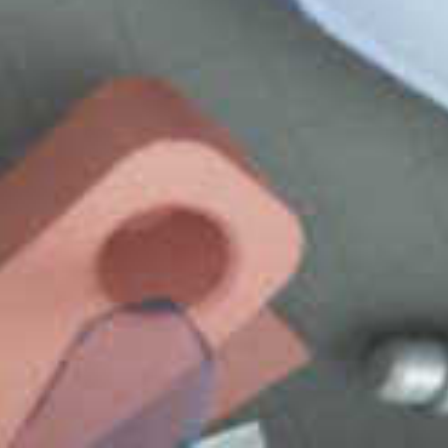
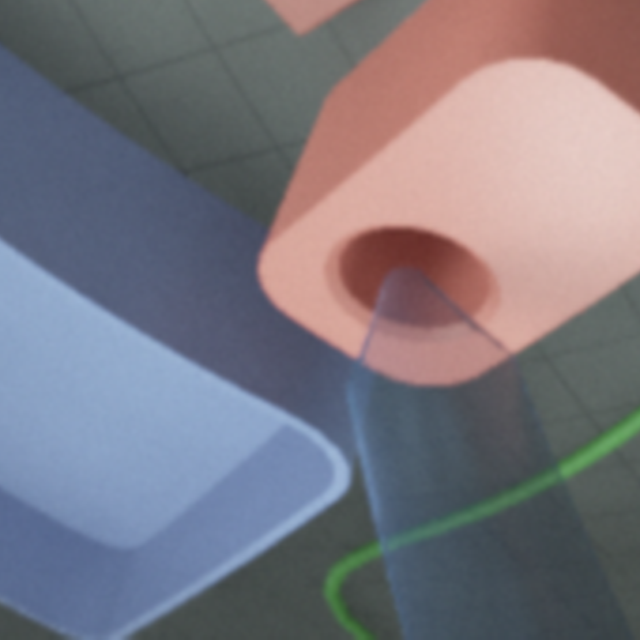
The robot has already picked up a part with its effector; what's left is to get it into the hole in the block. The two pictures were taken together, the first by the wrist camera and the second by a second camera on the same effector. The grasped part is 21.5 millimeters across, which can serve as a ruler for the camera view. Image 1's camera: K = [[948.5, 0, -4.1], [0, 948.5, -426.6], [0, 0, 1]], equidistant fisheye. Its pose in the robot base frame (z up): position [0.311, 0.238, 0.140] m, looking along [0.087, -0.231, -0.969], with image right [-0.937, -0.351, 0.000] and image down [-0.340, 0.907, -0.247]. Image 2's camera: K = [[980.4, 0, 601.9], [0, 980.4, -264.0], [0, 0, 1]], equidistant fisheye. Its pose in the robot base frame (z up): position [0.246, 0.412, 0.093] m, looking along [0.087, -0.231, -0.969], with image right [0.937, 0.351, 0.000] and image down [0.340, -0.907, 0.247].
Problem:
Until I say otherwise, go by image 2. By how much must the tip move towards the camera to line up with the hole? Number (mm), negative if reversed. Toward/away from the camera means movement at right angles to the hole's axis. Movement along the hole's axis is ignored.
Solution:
-5.9
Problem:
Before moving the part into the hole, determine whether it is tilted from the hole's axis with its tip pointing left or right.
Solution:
Left
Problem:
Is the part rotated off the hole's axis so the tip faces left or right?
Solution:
Left
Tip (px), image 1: (165,309)
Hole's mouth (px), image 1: (165,267)
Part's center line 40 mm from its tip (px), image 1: (107,441)
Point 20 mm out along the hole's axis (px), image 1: (187,324)
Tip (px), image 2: (404,280)
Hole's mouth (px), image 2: (411,287)
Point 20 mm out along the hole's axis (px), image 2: (388,391)
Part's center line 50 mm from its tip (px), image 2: (500,592)
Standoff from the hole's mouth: 4.3 mm
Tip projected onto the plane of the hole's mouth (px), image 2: (409,259)
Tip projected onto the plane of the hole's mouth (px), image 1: (161,297)
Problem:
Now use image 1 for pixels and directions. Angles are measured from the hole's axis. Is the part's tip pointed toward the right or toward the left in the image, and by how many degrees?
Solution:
Toward the right, 18°
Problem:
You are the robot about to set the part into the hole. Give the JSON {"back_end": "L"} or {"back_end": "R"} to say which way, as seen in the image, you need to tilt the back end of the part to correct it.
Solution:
{"back_end": "R"}
